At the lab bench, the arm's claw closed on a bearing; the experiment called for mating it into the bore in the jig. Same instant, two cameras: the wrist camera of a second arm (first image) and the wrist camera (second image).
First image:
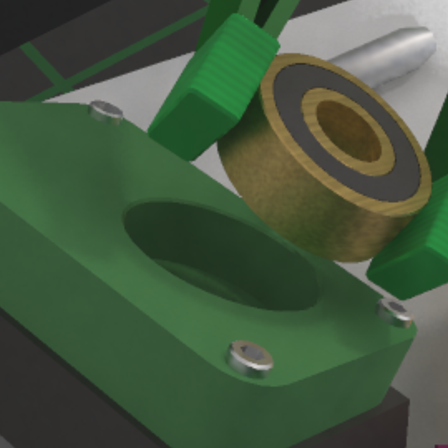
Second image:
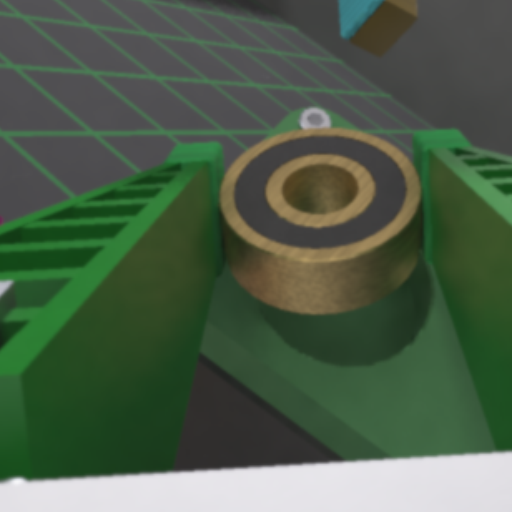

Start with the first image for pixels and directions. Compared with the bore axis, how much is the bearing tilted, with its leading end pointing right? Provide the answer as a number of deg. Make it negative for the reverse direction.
-14
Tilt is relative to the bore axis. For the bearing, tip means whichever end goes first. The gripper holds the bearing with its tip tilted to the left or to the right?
The tip is tilted to the left.
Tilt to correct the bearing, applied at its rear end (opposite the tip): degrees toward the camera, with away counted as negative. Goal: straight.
-16°
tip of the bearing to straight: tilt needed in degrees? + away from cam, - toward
-16°
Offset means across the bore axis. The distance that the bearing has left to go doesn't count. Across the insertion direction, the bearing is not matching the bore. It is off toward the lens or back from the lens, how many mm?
Back from the lens, 2.1 mm.
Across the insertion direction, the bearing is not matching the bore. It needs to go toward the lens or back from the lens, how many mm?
Toward the lens, 2.1 mm.
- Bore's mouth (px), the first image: (225, 251)
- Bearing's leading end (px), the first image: (305, 179)
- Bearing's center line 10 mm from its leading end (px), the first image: (342, 138)
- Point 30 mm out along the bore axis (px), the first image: (300, 83)
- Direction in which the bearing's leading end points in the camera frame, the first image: [-0.61, 0.62, 0.50]
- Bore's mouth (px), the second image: (344, 279)
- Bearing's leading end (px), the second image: (323, 240)
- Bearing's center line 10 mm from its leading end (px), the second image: (320, 196)
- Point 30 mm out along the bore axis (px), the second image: (382, 193)
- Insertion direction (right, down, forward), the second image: [-0.20, 0.55, 0.81]
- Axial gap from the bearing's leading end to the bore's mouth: 15.8 mm
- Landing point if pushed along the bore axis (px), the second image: (306, 283)
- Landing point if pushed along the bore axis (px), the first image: (266, 264)
